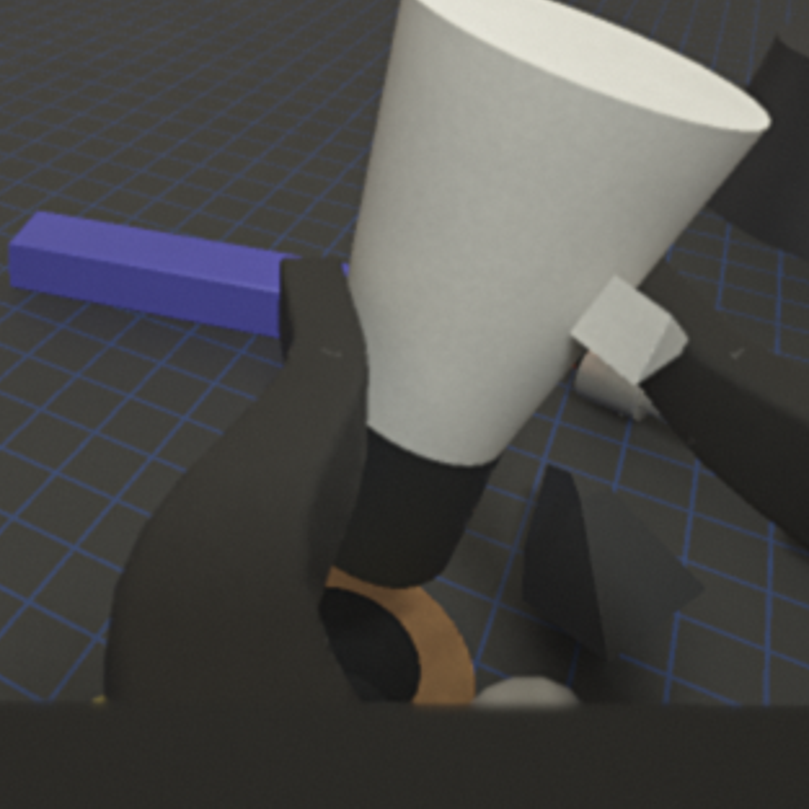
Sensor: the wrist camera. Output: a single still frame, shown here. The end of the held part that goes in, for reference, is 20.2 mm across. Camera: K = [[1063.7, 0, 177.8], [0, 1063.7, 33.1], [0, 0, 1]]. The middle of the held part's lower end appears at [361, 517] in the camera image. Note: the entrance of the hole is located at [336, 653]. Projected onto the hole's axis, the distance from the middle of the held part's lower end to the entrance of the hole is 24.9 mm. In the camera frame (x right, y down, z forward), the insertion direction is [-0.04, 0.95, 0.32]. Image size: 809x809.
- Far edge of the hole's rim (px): [343, 588]
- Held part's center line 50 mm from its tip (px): [539, 129]
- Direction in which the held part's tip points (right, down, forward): [-0.30, 0.91, 0.30]
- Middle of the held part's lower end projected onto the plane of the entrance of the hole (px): [342, 683]

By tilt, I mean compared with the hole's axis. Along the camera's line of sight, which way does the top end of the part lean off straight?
Away from the camera

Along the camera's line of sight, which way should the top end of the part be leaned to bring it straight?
Toward the camera

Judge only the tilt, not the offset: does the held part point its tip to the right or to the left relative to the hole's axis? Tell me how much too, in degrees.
Left, 15 degrees

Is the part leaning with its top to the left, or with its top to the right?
Top to the right

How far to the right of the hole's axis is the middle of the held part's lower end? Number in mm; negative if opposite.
1.2

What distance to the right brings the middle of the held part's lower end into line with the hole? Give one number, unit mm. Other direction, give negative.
-1.2

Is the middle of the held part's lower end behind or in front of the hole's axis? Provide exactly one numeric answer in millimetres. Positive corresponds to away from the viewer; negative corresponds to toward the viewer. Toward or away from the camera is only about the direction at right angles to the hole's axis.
-3.9

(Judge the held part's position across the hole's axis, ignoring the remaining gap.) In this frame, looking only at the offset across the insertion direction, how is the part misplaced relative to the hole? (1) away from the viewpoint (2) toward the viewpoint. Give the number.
2
